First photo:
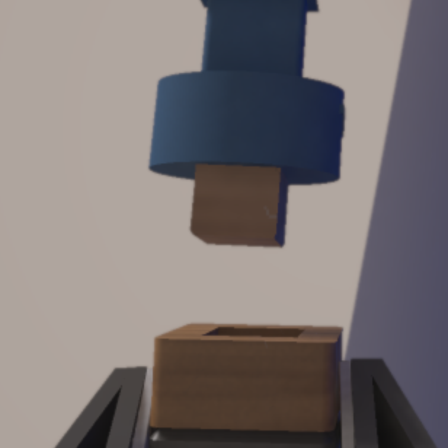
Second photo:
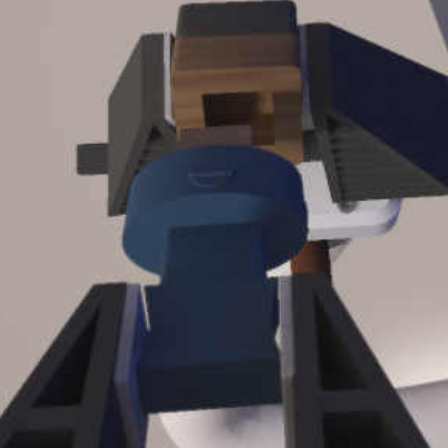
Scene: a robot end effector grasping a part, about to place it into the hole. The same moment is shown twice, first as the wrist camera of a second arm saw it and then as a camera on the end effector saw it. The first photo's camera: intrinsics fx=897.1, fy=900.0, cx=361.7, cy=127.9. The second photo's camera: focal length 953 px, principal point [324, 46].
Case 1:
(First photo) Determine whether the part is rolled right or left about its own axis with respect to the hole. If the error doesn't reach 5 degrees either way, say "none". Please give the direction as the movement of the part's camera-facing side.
none
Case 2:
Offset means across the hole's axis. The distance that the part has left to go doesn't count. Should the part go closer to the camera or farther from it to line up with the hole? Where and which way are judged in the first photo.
Closer
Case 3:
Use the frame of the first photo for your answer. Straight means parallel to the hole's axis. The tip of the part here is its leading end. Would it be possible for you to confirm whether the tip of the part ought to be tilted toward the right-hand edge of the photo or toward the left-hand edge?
It ought to be tilted toward the right-hand edge.
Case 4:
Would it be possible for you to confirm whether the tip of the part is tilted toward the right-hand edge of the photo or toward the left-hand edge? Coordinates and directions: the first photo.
It is tilted toward the left-hand edge.
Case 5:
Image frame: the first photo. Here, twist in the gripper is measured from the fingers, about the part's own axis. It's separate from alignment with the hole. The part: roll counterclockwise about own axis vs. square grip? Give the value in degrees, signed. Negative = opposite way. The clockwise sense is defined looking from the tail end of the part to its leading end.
0
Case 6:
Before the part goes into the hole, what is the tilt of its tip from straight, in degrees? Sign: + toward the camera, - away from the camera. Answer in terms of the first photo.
+7°
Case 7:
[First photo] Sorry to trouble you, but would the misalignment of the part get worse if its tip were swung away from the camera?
No
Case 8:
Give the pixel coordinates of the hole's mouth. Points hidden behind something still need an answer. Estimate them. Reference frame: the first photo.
[256, 331]
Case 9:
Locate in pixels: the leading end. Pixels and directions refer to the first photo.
[239, 241]
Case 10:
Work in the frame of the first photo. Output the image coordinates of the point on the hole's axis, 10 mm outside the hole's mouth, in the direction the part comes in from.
[258, 257]
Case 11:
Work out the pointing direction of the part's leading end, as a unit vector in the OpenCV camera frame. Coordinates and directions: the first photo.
[-0.05, 0.97, -0.25]
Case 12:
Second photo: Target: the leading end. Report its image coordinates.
[218, 154]
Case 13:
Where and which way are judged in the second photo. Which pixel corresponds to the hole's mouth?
[238, 120]
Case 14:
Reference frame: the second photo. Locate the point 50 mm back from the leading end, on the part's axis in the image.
[211, 381]
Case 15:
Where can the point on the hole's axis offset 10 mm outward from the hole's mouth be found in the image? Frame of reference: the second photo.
[238, 156]
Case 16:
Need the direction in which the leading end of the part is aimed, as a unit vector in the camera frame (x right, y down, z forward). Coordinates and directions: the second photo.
[-0.08, -0.45, 0.89]
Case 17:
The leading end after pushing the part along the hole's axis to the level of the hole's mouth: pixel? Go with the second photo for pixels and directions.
[220, 110]
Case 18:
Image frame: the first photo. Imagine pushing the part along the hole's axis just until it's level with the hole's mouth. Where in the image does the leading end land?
[235, 329]
